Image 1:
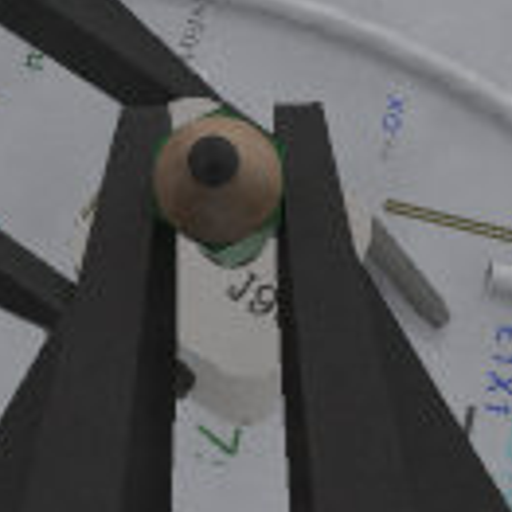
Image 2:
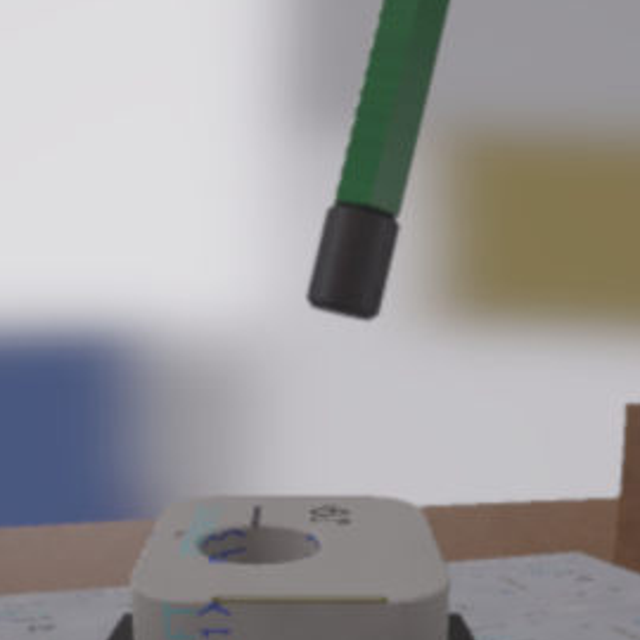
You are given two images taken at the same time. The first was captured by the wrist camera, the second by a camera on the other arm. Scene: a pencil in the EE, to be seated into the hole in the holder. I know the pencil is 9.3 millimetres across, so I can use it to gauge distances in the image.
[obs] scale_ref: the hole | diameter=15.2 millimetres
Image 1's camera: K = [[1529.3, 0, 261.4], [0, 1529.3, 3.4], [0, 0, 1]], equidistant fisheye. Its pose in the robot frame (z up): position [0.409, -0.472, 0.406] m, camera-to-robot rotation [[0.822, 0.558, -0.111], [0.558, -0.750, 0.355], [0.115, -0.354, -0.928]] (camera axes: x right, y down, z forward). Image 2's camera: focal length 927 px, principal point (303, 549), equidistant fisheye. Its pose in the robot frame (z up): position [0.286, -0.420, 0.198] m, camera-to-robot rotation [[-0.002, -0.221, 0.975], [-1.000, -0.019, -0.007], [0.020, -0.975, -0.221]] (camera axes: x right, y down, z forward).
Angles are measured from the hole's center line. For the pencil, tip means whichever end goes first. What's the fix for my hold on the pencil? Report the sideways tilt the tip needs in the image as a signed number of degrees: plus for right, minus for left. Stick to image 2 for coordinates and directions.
13°

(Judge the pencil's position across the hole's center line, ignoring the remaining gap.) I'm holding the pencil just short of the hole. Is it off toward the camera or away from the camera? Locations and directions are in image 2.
It's off away from the camera.

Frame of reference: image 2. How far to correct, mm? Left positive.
9.9 mm

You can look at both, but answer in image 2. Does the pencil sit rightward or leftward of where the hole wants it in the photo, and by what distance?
Rightward, 9.9 mm

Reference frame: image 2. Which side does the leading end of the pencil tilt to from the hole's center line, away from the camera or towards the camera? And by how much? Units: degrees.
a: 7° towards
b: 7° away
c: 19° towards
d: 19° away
a
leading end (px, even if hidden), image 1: (232, 234)
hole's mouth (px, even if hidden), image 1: (228, 210)
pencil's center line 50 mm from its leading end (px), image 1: (228, 220)
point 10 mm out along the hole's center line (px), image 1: (229, 190)
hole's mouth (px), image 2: (260, 542)
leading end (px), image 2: (340, 314)
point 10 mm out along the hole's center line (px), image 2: (258, 462)
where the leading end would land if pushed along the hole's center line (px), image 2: (338, 524)
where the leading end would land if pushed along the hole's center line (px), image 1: (230, 285)

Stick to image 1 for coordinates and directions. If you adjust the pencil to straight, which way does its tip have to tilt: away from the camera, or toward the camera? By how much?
Toward the camera, 15 degrees

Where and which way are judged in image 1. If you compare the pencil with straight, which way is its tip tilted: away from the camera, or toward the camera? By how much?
Away from the camera, 15 degrees
